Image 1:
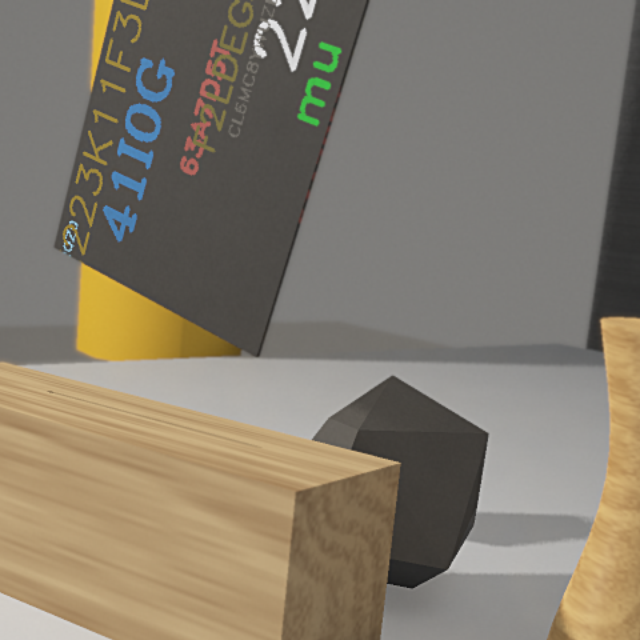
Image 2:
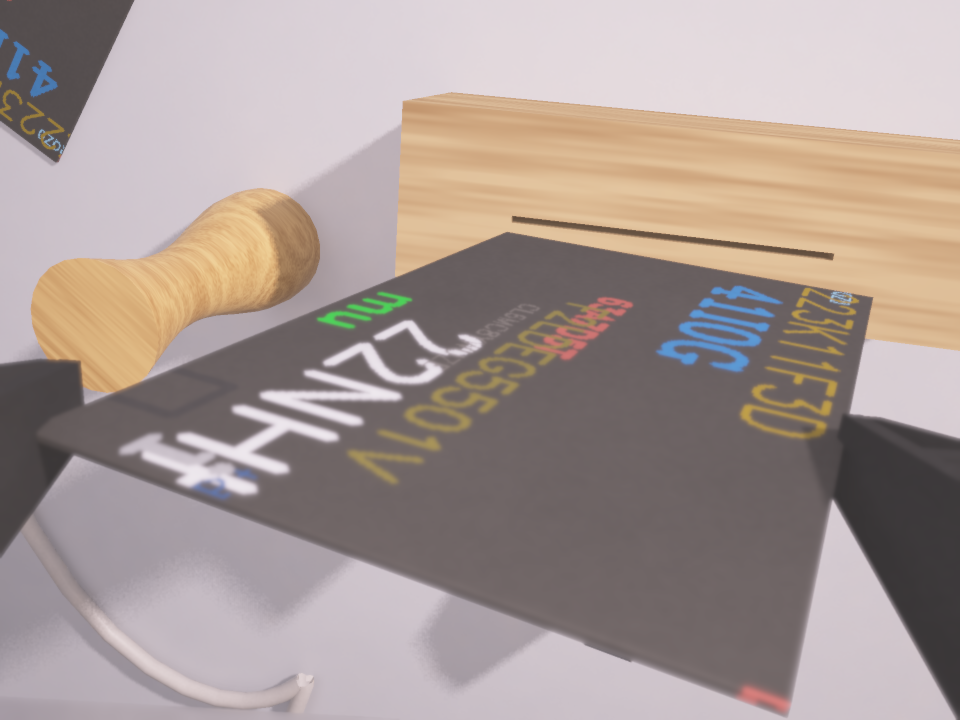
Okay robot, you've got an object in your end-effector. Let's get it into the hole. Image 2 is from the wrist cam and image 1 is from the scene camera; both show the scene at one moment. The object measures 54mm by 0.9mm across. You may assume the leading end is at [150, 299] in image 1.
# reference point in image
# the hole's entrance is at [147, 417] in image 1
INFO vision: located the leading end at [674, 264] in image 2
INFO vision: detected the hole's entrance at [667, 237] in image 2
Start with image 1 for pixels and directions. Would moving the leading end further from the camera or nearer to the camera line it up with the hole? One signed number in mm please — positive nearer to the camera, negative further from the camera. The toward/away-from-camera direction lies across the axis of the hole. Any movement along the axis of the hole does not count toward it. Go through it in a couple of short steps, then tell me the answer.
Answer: Leading end at [150, 299], hole at [147, 417]
Gap along the axis ≈ 22.3 mm
Pushed straight in, it lands at [141, 416]
Its miss has a component of 0.3 px further from the camera
Scale that way ≈ 1.13 px/mm
Offset = 0.3 / 1.13 = 0.3 mm
=> 0.3
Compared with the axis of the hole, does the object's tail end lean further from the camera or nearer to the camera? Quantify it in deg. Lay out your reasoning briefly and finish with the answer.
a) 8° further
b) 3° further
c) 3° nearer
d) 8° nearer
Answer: If it were straight, the object would be seen about 83° from end-on
It's seen about 75° from end-on
Its tail end leans 83 - 75 = 8° nearer to the camera, so its leading end points further from the camera
=> d
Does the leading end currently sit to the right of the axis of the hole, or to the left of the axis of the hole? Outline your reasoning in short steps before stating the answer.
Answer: Leading end at [150, 299], hole at [147, 417]
Gap along the axis ≈ 22.3 mm
Pushed straight in, it lands at [141, 416]
Its miss has a component of 6.3 px to the left
Scale that way ≈ 5.34 px/mm
Offset = 6.3 / 5.34 = 1.2 mm
=> Left
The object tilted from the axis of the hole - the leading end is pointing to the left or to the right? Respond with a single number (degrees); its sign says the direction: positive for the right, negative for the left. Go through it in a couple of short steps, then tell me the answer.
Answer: Leading end at [150, 299]
50 mm back along its center line: [224, 28]
If it were straight, that would be at [170, 19]
The difference has a component of 53.7 px to the right
At about 5.77 px/mm, that's 53.7 / 5.77 = 9.3 mm
Its tail end leans asin(9.3 / 50) = 11° that way, so its leading end points to the left
=> -11
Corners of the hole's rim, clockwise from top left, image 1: [50, 392], [55, 392], [258, 446], [254, 446]
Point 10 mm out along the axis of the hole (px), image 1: [151, 365]
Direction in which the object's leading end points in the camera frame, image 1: [-0.30, 0.90, 0.31]
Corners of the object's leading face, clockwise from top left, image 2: [515, 232], [862, 294], [860, 301], [515, 238]
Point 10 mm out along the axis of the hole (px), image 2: [667, 249]
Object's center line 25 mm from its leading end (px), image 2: [624, 305]
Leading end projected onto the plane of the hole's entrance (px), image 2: [674, 234]
